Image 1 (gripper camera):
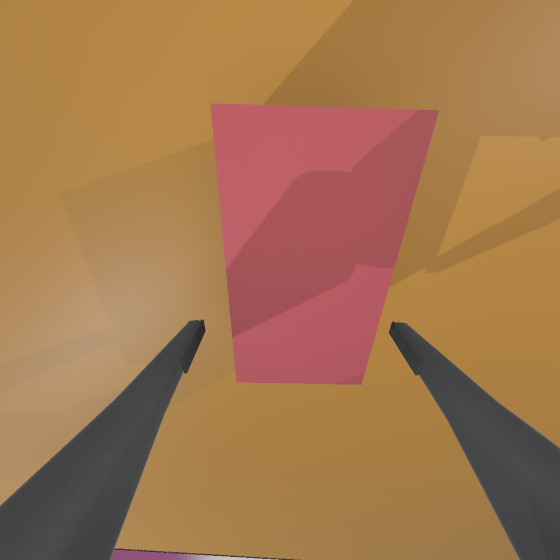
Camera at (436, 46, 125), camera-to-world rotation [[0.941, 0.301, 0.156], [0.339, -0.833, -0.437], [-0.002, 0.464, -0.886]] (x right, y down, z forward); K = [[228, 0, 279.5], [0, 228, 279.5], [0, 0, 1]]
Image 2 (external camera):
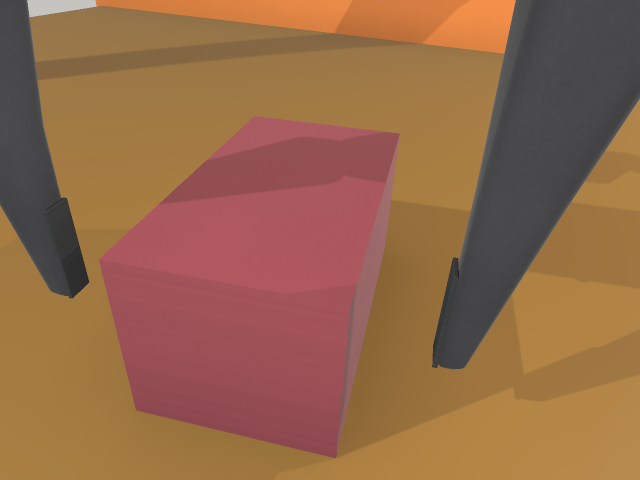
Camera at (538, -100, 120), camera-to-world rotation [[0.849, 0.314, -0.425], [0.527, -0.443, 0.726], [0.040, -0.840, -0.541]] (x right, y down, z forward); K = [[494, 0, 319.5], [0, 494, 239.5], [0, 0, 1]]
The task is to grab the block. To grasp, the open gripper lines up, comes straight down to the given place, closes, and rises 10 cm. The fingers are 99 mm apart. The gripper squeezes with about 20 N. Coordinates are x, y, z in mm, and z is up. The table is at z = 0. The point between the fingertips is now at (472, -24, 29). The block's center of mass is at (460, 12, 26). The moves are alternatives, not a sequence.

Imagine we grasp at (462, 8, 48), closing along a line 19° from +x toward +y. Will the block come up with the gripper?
Yes

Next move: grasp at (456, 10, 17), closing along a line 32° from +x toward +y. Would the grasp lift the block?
Yes.

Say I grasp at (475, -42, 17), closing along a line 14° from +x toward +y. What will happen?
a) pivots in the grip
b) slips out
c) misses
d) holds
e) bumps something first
b

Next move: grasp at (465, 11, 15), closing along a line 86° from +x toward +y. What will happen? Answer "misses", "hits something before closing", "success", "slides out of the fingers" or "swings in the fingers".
hits something before closing

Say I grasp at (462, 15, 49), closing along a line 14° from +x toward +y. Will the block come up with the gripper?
Yes.

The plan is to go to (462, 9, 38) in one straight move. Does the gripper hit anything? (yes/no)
no

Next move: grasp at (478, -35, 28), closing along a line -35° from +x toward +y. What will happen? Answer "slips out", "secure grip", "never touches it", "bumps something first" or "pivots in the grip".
bumps something first

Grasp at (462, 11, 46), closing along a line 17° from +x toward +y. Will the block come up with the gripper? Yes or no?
Yes

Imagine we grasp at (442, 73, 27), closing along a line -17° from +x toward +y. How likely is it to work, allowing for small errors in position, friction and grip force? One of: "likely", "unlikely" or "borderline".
unlikely

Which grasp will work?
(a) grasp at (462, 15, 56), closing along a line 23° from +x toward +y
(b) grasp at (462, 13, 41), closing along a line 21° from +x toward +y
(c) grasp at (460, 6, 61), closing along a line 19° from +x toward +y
(b)

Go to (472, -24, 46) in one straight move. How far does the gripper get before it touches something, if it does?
All the way

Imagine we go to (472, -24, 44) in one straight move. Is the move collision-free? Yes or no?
Yes

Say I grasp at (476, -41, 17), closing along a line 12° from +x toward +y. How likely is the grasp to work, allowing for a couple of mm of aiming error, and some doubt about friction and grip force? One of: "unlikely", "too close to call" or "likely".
too close to call
